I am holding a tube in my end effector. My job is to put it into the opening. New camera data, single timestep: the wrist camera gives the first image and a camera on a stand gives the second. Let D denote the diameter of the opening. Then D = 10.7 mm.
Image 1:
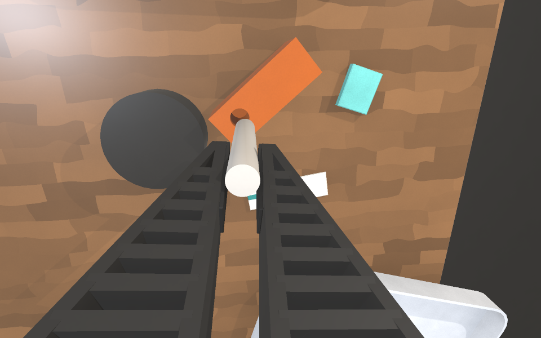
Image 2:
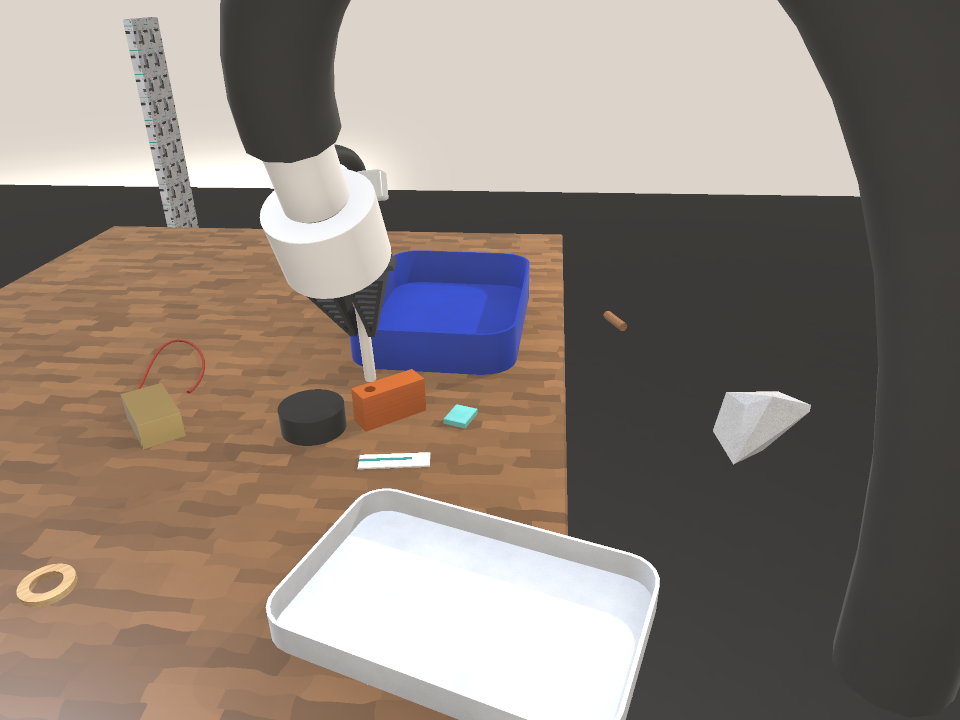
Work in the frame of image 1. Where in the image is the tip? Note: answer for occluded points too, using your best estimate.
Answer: (245, 128)
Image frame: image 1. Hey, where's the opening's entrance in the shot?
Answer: (239, 118)
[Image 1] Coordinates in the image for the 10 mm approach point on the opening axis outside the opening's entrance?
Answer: (240, 121)
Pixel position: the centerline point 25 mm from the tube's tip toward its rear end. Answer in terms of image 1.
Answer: (244, 140)
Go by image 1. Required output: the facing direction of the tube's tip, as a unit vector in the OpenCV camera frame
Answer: [-0.07, -0.34, 0.94]
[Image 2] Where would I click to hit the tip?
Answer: (370, 379)
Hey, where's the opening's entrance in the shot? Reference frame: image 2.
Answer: (369, 389)
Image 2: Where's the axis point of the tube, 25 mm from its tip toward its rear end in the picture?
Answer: (367, 354)
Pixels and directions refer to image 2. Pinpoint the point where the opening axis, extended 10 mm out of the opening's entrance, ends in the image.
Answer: (369, 379)
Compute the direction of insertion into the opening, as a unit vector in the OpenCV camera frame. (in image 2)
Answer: [0.01, 0.89, 0.46]
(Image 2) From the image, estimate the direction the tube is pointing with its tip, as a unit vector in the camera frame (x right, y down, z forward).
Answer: [0.05, 0.89, 0.46]
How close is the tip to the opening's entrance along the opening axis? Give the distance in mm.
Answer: 11.7 mm
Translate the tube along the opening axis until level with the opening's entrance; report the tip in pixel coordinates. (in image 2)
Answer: (371, 391)
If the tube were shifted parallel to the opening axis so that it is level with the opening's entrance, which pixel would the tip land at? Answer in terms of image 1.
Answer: (244, 123)
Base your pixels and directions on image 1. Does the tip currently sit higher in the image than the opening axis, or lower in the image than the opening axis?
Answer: Lower
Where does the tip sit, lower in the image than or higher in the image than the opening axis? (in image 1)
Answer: Lower
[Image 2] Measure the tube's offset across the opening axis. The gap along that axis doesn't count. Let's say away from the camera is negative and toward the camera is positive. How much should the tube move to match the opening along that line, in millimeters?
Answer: -3.8 mm
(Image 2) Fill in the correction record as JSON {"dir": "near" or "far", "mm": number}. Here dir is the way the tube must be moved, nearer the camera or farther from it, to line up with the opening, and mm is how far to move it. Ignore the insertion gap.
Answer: {"dir": "far", "mm": 3.8}
